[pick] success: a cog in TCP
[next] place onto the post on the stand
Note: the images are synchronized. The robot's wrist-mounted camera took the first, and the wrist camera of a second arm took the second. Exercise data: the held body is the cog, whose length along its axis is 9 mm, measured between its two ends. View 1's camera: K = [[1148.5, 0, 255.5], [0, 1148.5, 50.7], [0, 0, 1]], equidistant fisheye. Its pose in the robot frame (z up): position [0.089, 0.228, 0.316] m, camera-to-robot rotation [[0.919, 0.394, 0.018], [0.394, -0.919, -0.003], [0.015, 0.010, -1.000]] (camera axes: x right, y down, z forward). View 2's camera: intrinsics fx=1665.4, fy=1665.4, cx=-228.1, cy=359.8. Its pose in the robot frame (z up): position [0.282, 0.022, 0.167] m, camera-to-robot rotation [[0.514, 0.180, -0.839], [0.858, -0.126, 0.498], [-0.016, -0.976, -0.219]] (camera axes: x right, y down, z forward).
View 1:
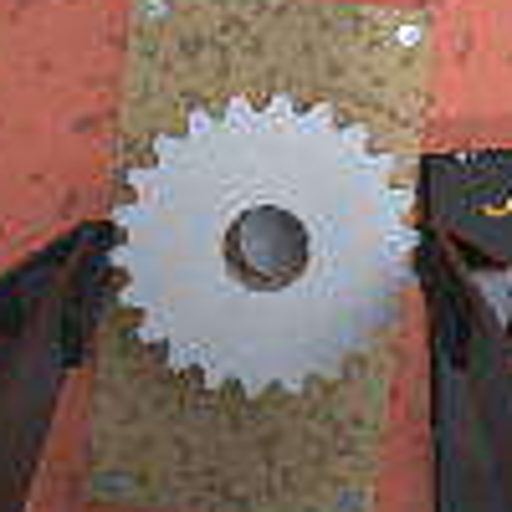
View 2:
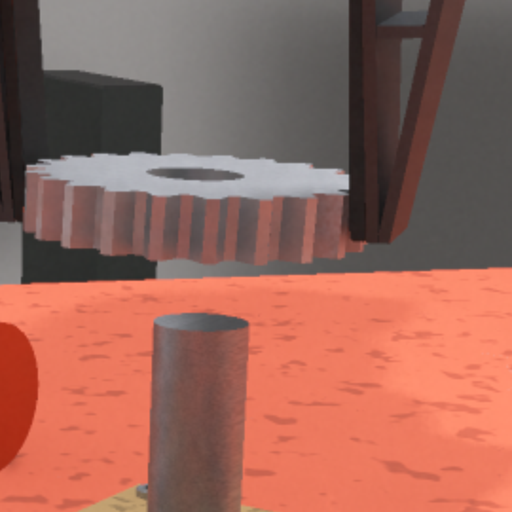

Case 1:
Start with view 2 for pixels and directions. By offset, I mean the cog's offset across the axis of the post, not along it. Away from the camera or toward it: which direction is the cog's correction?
Toward the camera.
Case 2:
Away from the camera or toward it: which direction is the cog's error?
Away from the camera.
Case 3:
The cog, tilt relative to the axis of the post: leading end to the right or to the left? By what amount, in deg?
2° left
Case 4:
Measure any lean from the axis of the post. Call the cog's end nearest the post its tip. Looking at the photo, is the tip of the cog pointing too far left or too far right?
It's pointing too far left.
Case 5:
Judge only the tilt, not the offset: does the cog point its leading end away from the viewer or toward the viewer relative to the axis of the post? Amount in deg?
1° away
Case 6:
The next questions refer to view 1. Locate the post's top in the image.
[278, 238]
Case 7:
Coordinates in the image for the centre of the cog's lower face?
[263, 239]
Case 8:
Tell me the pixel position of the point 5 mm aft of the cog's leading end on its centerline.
[265, 244]
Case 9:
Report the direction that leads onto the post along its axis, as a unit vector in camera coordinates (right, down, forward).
[-0.01, -0.01, 1.00]
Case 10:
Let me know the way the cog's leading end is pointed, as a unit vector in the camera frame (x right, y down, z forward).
[-0.06, -0.02, 1.00]
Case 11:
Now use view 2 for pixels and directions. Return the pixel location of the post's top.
[201, 321]
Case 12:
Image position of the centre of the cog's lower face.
[190, 233]
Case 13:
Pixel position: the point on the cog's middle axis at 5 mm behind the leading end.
[193, 199]
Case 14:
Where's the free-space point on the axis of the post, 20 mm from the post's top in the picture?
[206, 185]
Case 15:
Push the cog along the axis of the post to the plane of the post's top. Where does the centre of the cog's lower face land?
[187, 317]
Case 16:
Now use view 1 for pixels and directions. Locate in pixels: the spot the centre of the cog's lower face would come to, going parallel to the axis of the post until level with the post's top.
[261, 226]
